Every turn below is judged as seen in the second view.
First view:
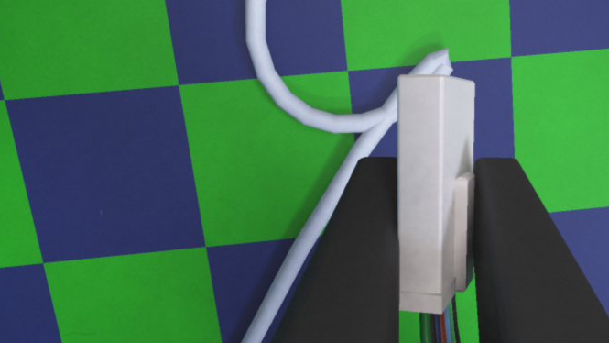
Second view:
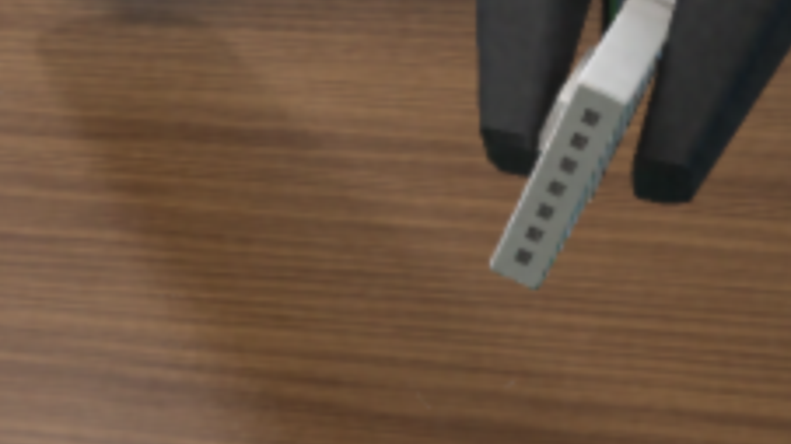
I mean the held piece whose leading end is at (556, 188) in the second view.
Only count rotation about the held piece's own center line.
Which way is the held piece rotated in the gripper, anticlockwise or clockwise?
Clockwise
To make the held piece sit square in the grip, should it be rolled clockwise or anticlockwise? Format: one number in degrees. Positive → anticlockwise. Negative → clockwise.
16
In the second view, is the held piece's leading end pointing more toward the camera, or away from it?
Toward
